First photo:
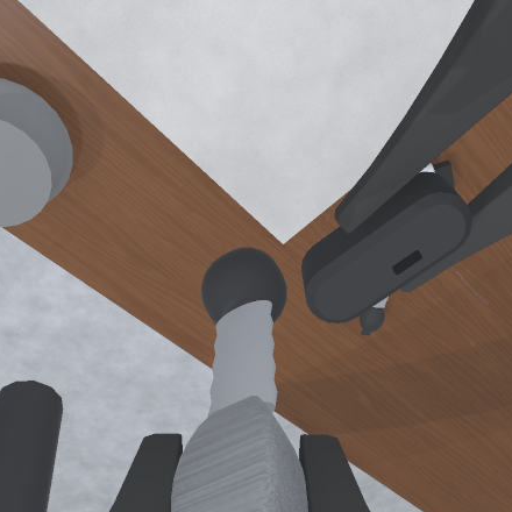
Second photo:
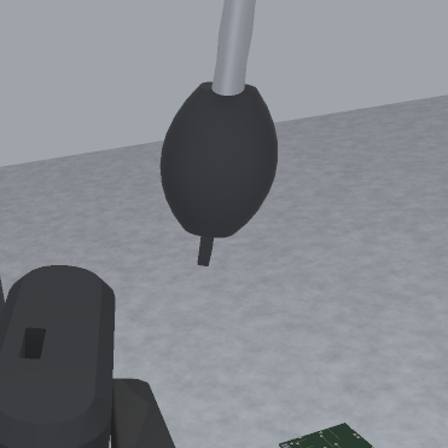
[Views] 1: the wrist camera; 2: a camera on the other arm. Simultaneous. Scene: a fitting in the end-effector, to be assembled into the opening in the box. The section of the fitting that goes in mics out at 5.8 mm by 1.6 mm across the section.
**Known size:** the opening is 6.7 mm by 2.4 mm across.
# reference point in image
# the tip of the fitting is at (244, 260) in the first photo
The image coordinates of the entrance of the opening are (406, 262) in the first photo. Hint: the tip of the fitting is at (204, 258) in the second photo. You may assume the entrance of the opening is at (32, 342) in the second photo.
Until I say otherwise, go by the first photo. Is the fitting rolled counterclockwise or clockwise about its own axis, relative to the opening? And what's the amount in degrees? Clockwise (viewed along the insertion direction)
Clockwise, 11°
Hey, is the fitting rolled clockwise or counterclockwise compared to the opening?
Clockwise
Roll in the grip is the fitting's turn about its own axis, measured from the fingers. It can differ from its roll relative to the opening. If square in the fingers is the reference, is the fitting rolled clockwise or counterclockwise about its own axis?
Counterclockwise
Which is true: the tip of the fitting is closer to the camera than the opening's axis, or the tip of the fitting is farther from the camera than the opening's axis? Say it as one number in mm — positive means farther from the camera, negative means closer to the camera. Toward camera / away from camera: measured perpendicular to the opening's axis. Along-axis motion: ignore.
-10
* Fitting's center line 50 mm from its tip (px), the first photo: (242, 401)
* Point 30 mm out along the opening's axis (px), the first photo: (442, 334)
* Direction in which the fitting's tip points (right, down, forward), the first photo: [-0.01, -0.52, 0.86]
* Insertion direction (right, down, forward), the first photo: [-0.01, -0.52, 0.86]
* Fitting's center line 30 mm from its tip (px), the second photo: (234, 41)
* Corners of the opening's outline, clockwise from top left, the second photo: (26, 327), (46, 328), (40, 359), (18, 357)
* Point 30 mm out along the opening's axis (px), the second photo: (37, 73)
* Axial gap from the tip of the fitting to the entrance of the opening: 0 mm
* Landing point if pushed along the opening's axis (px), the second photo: (204, 260)
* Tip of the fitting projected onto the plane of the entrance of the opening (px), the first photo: (244, 259)
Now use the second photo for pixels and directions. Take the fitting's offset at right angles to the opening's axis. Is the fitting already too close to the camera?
No
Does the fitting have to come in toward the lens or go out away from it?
in
